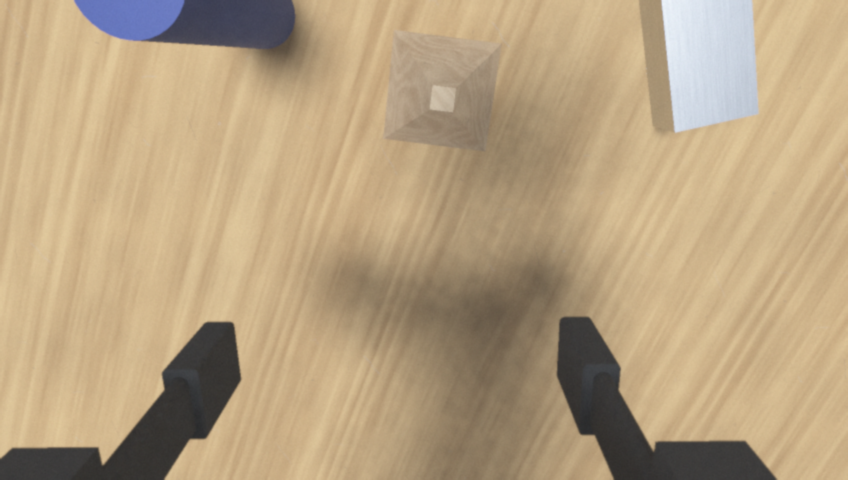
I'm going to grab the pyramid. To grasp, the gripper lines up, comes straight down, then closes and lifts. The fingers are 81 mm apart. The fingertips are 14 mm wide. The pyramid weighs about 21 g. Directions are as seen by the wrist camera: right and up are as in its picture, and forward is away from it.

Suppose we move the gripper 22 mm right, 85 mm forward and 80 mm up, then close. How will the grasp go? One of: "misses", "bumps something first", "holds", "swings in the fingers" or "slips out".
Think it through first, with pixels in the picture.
Open fingertips: [362, 111] and [564, 107]
Their height above the table: 17 mm
Way in: clear.
The fingers overlap it by 27 mm from their tips.
Width at the pads: 30 mm
Once gripped, the pads press on it about 25° from head-on.
Weight: about 21 g
Center of mass: [441, 94], 6 mm horizontally from the middle of where it's gripped
The pads can hold that.
Answer: holds

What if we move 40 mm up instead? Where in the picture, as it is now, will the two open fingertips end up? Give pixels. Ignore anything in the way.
[238, 195] and [557, 190]

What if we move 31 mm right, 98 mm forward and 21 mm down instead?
[384, 357] and [576, 354]

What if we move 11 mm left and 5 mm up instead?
[194, 333] and [512, 329]

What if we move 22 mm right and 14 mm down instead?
[323, 404] and [642, 401]
